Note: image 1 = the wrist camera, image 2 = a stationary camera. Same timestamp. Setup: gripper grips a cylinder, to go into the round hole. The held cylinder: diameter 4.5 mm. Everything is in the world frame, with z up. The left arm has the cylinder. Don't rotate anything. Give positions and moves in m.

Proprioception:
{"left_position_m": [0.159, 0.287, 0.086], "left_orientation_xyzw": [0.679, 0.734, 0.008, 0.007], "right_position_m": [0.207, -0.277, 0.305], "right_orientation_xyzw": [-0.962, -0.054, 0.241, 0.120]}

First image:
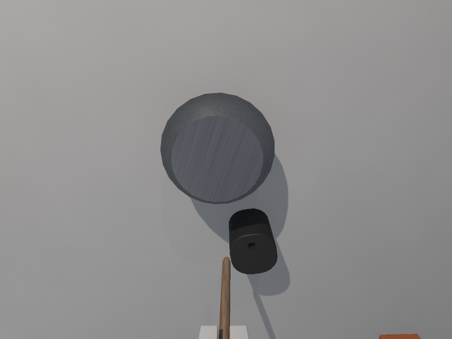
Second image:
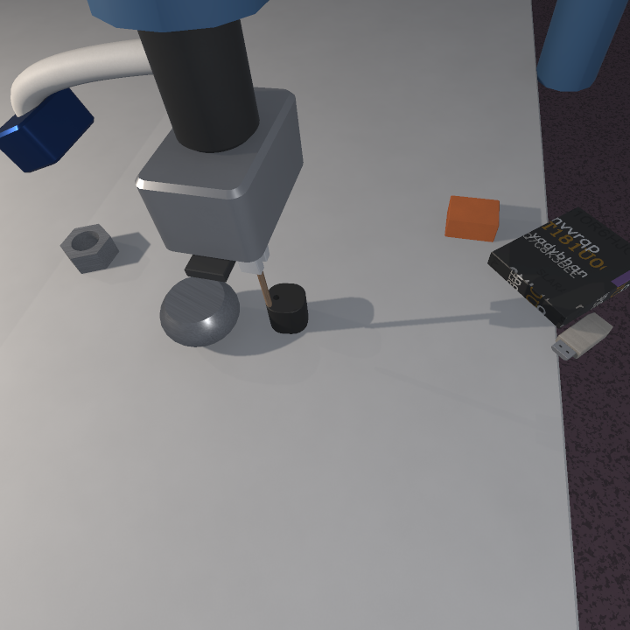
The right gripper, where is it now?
[0.207, -0.277, 0.305]
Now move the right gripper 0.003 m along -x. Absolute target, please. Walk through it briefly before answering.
Now at [0.207, -0.277, 0.305]
Move by [-0.003, 0.000, 0.000]
x: 0.207 - 0.003 = 0.204
y: -0.277 + 0.000 = -0.277
z: 0.305 + 0.000 = 0.305
Final answer: [0.204, -0.277, 0.305]
